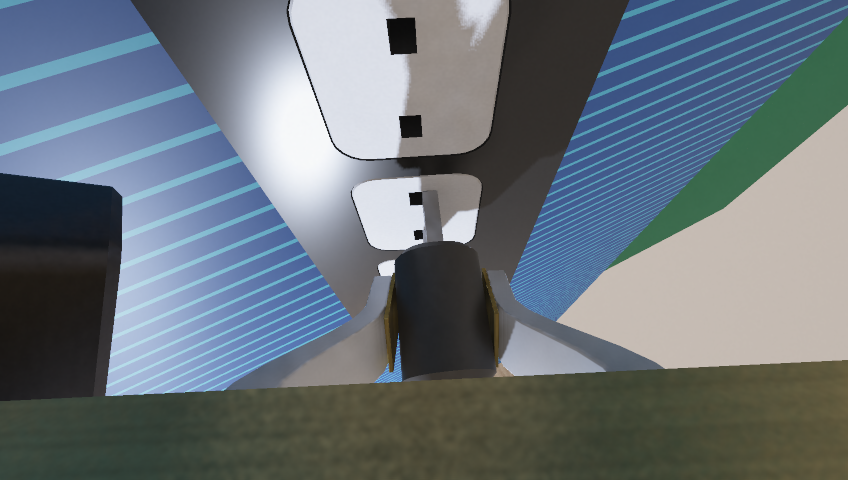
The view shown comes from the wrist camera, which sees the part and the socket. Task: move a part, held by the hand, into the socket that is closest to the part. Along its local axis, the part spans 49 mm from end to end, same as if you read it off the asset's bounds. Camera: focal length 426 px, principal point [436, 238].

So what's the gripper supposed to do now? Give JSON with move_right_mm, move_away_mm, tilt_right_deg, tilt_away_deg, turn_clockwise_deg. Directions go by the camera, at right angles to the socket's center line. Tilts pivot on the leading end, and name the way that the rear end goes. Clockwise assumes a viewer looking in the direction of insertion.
{"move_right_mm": -2.8, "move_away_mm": 1.5, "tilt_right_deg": -2, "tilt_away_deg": 0, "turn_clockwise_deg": -2}

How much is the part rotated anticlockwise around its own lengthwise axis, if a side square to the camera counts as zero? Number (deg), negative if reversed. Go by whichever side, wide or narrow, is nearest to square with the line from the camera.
-3

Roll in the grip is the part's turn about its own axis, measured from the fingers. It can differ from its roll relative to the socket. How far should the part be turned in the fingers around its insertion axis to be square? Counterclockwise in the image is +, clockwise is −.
3°

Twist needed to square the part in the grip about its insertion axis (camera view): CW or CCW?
CCW
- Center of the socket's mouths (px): [419, 218]
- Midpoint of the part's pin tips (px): [429, 215]
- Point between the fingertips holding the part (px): [440, 293]
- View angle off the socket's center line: 61°
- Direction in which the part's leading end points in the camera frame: [-0.10, -0.89, 0.44]
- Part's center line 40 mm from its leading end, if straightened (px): [438, 354]
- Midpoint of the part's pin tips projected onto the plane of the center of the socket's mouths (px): [429, 215]
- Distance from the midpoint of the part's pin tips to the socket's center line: 3.2 mm
